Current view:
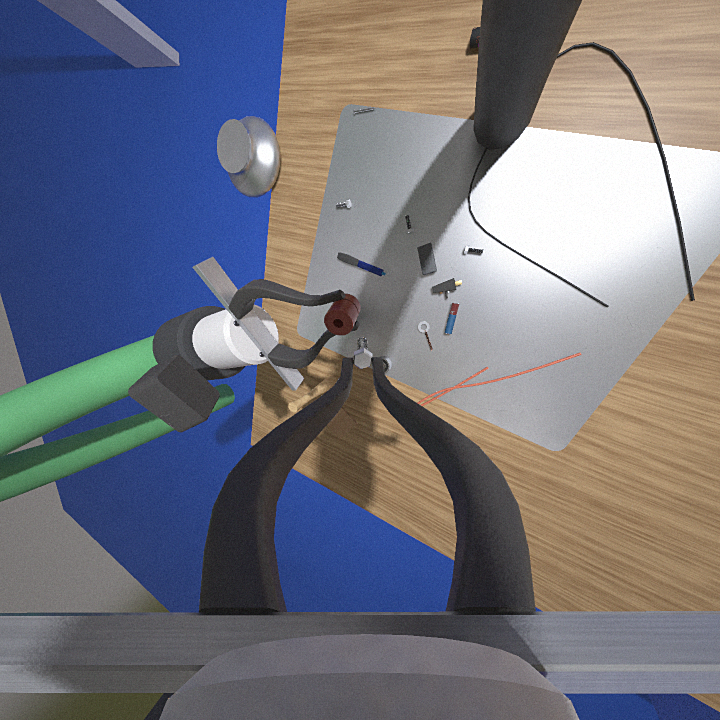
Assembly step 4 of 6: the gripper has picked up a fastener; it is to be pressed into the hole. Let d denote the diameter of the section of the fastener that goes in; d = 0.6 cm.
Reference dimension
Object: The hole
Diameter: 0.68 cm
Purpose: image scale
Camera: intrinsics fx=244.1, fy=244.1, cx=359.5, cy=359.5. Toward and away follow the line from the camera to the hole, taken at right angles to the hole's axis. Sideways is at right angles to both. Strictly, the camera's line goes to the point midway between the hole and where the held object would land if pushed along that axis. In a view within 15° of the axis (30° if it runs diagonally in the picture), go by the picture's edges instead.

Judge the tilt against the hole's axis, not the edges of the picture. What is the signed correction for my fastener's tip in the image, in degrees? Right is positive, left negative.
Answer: 7.1°

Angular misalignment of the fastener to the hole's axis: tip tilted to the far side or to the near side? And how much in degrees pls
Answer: far side, 14.8°

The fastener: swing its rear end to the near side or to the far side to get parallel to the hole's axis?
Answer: far side

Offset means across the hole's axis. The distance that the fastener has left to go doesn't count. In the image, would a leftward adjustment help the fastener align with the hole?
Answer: Yes

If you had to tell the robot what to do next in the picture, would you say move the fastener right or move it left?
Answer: I'd say move it left.
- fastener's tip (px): (362, 341)
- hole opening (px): (338, 323)
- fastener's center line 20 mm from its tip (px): (362, 357)
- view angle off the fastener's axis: 25.3°
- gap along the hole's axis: 14.3 mm
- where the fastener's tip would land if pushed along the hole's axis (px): (367, 328)
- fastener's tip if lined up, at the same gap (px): (331, 335)
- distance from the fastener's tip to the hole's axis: 18.9 mm
